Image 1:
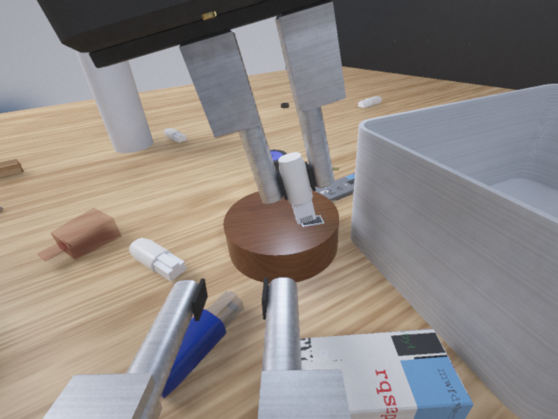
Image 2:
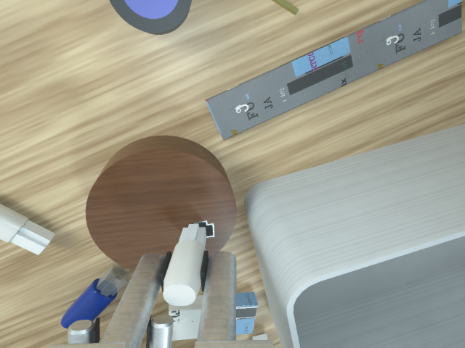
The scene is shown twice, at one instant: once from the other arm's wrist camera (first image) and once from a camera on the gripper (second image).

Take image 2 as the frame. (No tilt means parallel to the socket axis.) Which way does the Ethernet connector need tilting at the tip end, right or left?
Left

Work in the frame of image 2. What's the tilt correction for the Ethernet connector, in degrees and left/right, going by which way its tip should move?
11° left

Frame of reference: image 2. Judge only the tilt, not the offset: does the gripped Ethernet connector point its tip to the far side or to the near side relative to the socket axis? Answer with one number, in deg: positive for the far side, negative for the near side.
3
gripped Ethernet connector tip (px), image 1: (305, 219)
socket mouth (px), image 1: (311, 220)
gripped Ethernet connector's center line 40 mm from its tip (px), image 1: (290, 161)
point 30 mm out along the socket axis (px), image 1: (311, 177)
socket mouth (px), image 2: (201, 231)
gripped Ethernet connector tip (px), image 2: (194, 232)
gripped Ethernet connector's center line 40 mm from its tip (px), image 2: (180, 291)
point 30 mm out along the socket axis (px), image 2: (206, 272)
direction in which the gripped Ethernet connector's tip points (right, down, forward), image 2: [0.01, -0.38, 0.92]
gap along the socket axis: 1.3 mm
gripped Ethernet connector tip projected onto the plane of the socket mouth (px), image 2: (194, 231)
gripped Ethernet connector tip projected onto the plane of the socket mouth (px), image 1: (305, 220)
